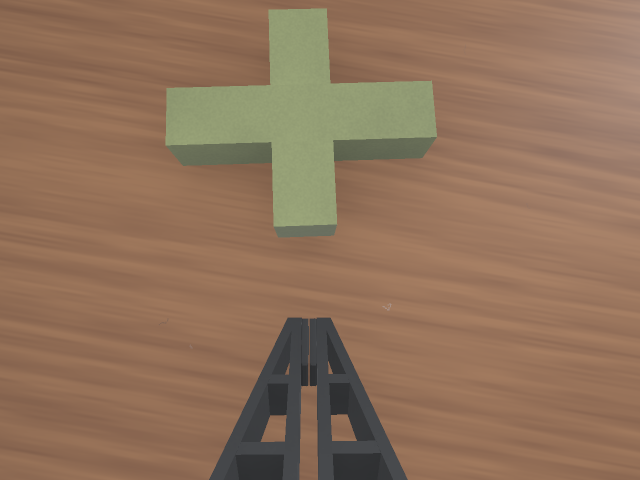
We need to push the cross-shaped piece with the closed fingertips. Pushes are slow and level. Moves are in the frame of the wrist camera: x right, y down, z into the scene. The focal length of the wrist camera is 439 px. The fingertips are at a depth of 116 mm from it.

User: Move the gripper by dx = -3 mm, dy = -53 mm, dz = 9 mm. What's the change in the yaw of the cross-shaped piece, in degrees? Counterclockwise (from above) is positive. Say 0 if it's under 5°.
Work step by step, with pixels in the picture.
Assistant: The push goes from (309, 328) to (298, 136).
In the picture, it goes mostly up.
The center of mass is at (302, 125). Projected to the push's height, it's at (301, 119).
The push's line passes through the center of mass.
Pushing up, through the center of mass, slides it with almost no turn.
Answer: 0
